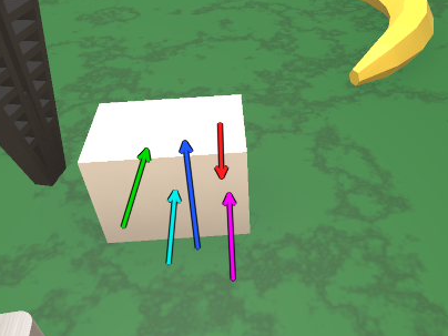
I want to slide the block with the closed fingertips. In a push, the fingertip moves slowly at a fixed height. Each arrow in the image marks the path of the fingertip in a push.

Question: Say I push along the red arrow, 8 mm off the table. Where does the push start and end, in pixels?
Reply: From (220, 124) to (221, 176)

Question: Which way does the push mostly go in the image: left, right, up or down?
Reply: down

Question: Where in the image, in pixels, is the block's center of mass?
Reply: (174, 168)

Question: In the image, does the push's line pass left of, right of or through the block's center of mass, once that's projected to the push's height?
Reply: Right of it

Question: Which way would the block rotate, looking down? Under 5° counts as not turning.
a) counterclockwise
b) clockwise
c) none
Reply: b
